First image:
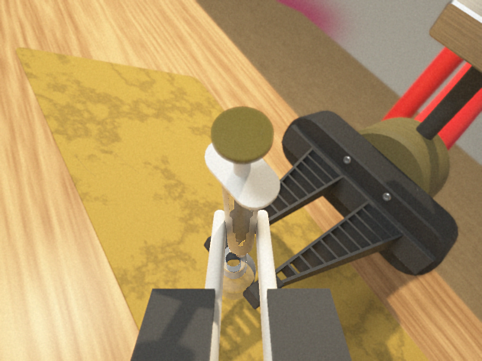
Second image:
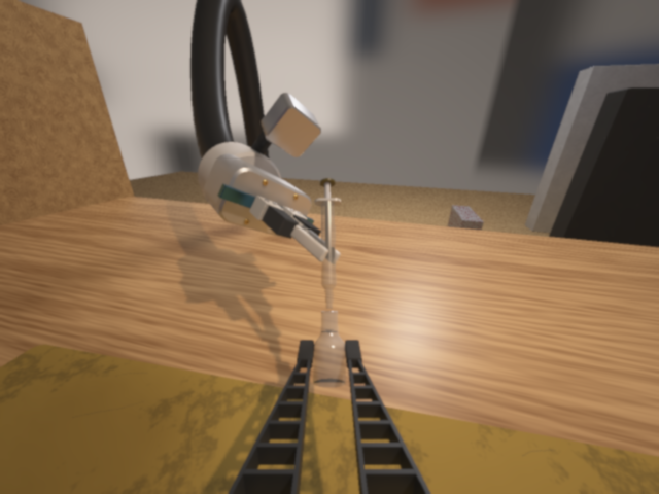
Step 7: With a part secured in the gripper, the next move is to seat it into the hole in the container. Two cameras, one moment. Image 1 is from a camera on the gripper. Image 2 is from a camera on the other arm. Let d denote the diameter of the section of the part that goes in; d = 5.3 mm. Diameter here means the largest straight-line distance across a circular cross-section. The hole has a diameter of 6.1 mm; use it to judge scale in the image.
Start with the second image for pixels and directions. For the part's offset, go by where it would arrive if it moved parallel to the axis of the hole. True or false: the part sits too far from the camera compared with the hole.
False

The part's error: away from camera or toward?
Toward the camera.

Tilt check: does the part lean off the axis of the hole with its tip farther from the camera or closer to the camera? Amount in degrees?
closer, 1°

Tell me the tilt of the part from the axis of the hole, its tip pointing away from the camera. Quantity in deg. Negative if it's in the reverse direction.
-1

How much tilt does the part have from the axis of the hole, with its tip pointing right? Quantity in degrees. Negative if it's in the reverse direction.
1

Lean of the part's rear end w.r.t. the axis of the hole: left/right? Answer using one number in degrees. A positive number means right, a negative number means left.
-1
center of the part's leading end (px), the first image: [240, 252]
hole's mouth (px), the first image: [233, 258]
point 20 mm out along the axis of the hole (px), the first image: [232, 245]
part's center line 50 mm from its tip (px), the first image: [241, 208]
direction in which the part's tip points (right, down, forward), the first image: [0.00, 0.42, 0.91]
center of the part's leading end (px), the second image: [329, 308]
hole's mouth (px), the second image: [329, 311]
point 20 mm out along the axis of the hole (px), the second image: [329, 280]
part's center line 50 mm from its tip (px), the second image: [328, 233]
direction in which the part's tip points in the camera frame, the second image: [0.02, 0.97, -0.25]
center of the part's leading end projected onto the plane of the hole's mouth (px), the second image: [329, 311]
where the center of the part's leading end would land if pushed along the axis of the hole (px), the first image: [240, 253]

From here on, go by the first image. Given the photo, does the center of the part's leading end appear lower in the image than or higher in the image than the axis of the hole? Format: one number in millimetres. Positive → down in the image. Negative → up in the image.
-2

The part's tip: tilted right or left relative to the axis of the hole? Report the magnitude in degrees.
0°

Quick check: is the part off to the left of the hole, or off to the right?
It's off to the right.

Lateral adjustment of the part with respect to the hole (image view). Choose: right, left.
Left
